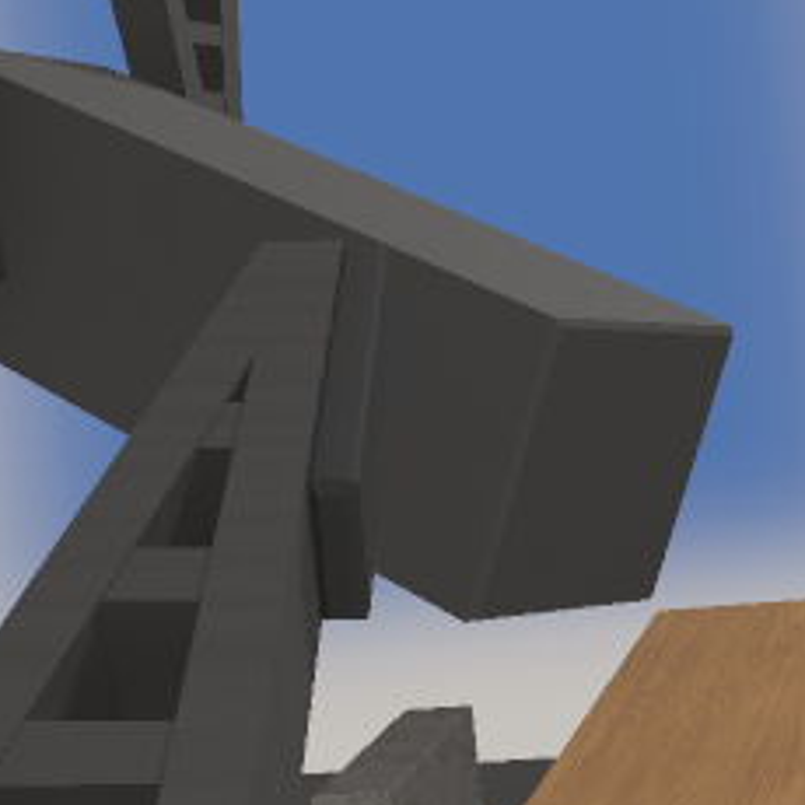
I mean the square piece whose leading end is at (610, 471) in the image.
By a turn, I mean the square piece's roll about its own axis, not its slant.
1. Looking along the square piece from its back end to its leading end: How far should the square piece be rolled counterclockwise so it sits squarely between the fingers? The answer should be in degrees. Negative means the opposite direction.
-2
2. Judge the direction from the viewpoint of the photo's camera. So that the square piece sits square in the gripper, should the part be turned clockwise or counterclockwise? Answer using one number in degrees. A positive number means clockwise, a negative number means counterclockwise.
-2
